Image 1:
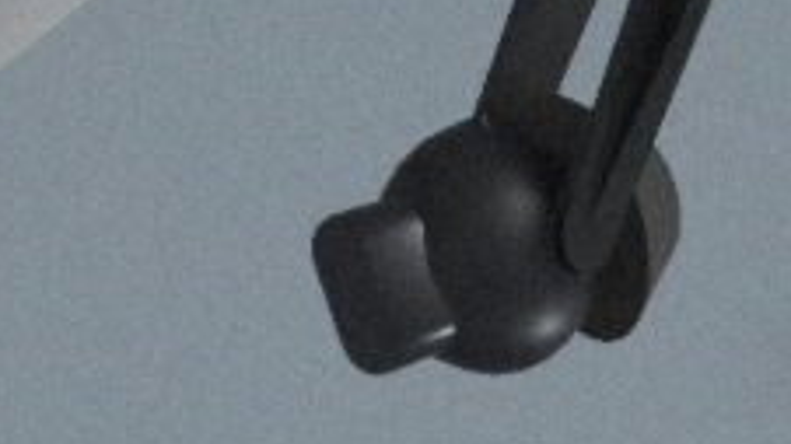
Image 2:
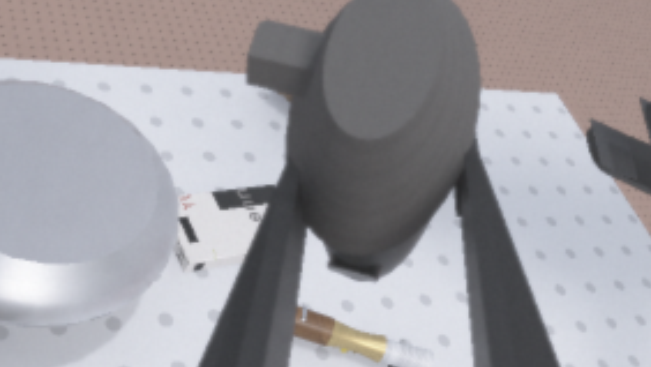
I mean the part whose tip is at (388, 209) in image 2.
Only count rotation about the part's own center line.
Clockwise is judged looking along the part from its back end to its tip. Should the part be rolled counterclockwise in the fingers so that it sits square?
yes
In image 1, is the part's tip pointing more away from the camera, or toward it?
toward
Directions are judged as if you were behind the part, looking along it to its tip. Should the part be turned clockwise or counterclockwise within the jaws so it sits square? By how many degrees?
14° counterclockwise
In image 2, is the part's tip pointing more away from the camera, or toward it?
away
